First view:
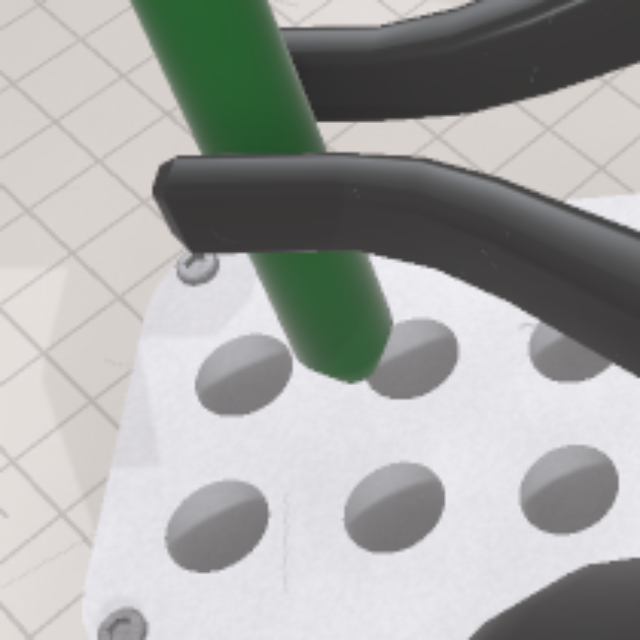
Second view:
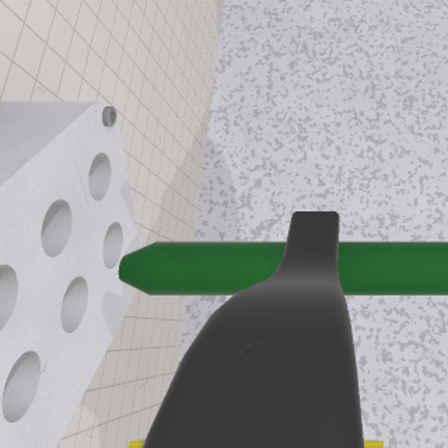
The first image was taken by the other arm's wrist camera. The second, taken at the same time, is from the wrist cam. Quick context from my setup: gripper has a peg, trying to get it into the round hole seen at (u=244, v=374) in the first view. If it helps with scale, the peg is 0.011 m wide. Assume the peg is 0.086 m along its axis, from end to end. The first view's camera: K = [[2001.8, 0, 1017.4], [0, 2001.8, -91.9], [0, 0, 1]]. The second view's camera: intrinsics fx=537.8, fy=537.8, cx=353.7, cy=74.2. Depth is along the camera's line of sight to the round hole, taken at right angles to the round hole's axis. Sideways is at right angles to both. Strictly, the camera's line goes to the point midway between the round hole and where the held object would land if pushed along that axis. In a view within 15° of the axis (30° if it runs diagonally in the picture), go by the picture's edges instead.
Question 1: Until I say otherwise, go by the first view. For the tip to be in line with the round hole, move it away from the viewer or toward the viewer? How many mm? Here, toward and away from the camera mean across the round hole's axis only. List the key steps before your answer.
The first view: tip at (356,363), round hole at (244,374)
The second view: tip at (123,268), round hole at (113,245)
Let g be the gap along the axis, d the offset away from the first view's camera, and s the offset to the right in the first view
s ≈ 11.4 mm
In the first view it looks -4.7 mm out along the axis: 0.6 g + 0.8 d - 0.03 s = -4.7
In the second view it looks 2.7 mm out along the axis: 0.92 g + 0.36 d - 0.17 s = 2.7
Solving: g = 10.2 mm, d = -13.1 mm
Final answer: away, 13.1 mm
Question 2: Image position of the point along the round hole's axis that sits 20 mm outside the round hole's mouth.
(195,279)
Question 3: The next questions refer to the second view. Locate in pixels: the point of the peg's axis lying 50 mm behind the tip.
(354,268)
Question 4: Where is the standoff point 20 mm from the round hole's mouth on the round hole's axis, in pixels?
(193,245)
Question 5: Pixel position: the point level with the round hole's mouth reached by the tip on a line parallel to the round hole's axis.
(77,268)
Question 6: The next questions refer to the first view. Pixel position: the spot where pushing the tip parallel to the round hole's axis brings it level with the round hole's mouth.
(376,409)
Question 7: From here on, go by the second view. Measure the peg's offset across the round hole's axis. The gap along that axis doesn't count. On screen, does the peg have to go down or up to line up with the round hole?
Up
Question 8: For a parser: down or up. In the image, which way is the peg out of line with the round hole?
down
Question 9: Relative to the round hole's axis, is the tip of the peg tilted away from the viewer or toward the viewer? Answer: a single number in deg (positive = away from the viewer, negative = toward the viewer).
0
